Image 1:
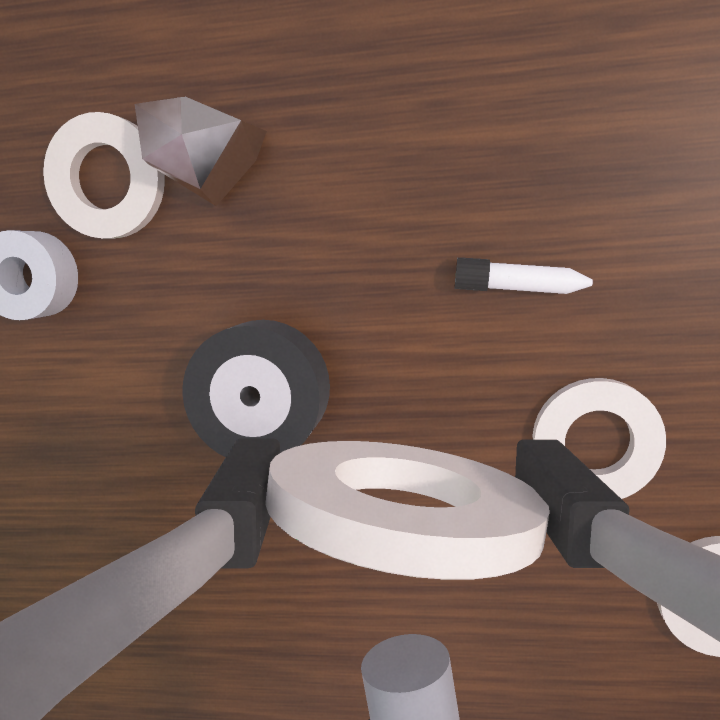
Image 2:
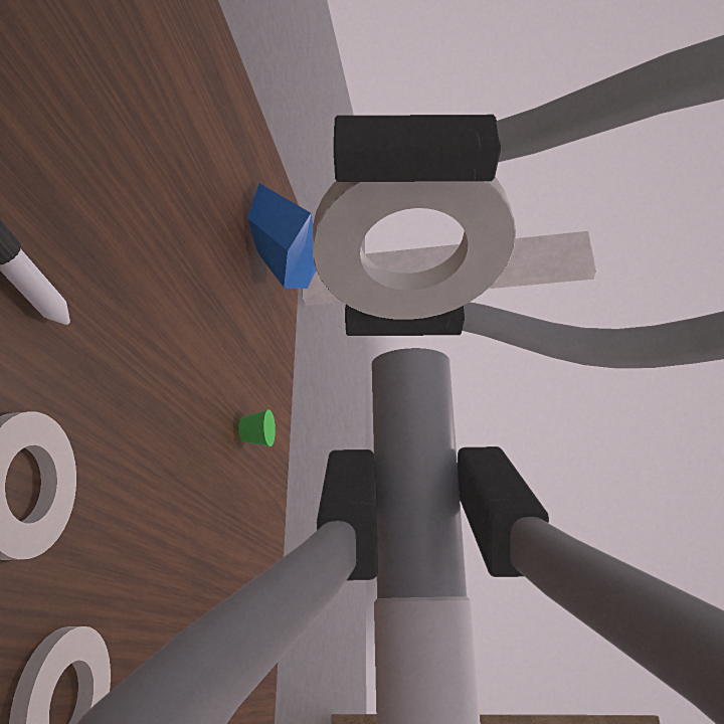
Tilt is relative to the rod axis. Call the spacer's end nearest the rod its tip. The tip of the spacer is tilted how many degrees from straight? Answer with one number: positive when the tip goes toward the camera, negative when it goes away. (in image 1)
+2°
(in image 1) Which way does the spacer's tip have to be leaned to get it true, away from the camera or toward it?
Away
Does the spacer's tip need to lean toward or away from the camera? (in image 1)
It needs to lean away from the camera.
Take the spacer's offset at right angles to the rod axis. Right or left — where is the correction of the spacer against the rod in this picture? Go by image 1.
Left
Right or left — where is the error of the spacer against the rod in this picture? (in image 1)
Right
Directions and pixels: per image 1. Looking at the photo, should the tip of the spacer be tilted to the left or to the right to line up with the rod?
To the right.
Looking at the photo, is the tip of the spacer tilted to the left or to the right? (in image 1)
To the left.
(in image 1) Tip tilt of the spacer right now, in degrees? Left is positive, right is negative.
+17°
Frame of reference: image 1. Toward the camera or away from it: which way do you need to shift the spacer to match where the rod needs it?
Away
